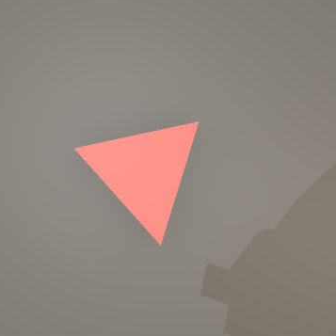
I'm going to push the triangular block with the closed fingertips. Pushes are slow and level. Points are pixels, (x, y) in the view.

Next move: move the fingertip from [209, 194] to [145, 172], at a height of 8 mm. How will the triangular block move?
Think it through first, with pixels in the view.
In the view, it goes mostly left.
The center of mass is at [144, 171].
The push's line passes through the center of mass.
Pushing left, through the center of mass, slides it with almost no turn.
Answer: It slides along with almost no turn.
